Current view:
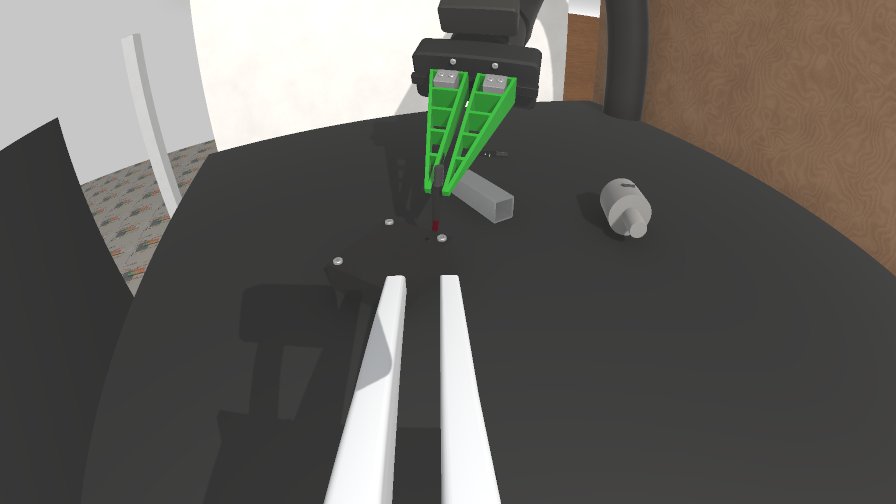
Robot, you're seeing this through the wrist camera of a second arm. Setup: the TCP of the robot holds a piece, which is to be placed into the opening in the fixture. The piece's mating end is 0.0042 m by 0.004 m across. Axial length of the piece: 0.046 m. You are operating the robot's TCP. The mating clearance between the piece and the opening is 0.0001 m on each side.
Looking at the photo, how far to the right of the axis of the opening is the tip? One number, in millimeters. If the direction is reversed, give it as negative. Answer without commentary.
+5.7

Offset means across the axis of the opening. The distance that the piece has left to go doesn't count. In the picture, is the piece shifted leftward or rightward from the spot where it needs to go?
It's shifted rightward.

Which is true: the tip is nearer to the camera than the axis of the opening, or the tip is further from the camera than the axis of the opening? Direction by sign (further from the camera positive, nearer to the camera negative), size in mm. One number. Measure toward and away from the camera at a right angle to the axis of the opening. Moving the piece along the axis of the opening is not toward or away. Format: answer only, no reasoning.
+7.9

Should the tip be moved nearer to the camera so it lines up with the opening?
yes

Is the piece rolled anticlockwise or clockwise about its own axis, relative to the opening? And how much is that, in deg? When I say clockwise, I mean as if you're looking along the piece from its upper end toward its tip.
Hard to tell from this view: somewhere between 15 degrees clockwise and 51 degrees anticlockwise. I'd look again from closer, or from another side.

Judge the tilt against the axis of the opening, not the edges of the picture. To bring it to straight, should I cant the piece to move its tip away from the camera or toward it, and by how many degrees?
Tip away from the camera, 3°

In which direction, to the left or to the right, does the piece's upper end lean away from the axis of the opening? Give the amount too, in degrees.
right, 5 degrees

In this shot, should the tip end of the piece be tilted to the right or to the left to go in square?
It should be tilted to the right.

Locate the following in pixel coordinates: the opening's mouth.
(427, 239)

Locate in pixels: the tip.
(435, 230)

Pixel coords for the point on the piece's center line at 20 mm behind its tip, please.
(436, 203)

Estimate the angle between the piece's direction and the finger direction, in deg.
59 degrees

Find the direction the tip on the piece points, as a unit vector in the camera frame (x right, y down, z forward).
[-0.07, 0.85, 0.52]

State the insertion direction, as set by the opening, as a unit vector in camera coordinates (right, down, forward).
[0.02, 0.81, 0.58]

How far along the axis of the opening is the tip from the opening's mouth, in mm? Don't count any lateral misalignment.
1.3 mm

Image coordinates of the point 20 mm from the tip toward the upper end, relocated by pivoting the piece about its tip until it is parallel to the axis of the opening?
(434, 204)

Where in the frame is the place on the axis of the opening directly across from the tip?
(426, 237)

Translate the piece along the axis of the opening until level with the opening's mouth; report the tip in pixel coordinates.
(435, 232)
